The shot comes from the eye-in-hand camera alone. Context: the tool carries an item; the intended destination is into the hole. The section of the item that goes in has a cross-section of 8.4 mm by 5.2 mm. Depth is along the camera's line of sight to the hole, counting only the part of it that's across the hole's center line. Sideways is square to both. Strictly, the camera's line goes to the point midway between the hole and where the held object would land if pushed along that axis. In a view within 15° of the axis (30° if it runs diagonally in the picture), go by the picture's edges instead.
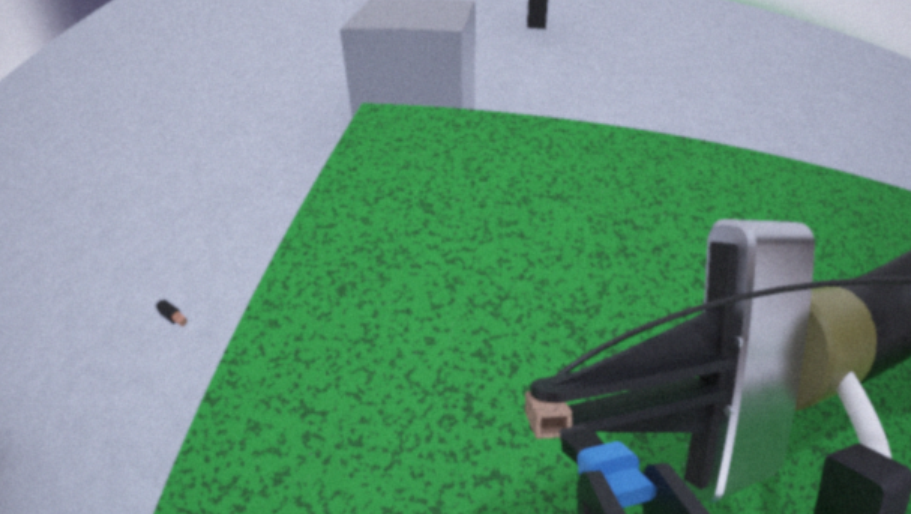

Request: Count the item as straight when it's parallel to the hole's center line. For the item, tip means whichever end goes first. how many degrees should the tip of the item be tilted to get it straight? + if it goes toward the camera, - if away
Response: +4°
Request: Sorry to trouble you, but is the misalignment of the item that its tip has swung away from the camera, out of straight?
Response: Yes
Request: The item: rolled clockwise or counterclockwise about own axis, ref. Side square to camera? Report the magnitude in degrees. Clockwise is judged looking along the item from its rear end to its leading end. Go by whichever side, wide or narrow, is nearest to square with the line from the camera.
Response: Clockwise, 35 degrees
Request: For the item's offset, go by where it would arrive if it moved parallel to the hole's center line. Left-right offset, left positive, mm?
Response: -4 mm
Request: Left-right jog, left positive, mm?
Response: 4 mm
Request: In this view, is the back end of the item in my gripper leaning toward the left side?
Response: No
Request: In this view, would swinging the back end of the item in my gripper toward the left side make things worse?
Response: No
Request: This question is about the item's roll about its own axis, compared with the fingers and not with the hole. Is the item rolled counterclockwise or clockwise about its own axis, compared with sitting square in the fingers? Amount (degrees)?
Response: Counterclockwise, 7 degrees
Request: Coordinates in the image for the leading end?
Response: (571, 433)
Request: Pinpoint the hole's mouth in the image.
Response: (554, 425)
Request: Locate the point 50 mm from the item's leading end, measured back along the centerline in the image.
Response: (630, 495)
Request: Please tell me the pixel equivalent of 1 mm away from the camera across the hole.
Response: 2.5
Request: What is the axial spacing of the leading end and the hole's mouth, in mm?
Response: 13 mm
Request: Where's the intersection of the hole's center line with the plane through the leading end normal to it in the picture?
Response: (562, 440)
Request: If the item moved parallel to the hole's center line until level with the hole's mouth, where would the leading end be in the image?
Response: (562, 418)
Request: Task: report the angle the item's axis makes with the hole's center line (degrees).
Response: 7 degrees
